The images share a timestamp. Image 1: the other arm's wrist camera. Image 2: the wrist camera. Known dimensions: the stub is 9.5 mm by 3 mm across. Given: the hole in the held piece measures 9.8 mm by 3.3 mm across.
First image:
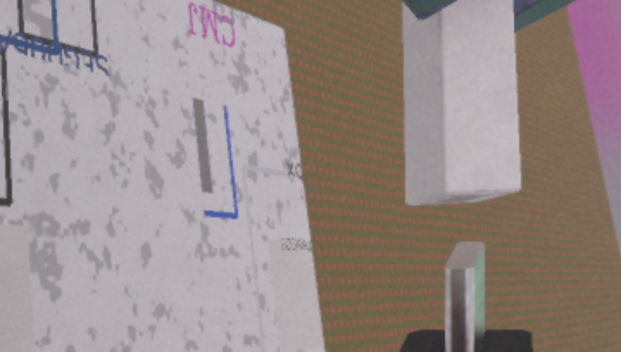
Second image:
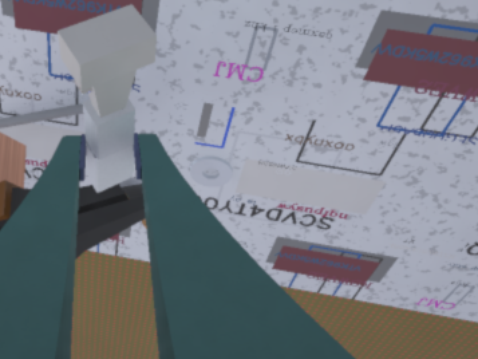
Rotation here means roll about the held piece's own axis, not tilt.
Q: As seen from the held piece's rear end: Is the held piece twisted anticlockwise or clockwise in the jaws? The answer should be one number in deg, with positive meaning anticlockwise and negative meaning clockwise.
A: 26
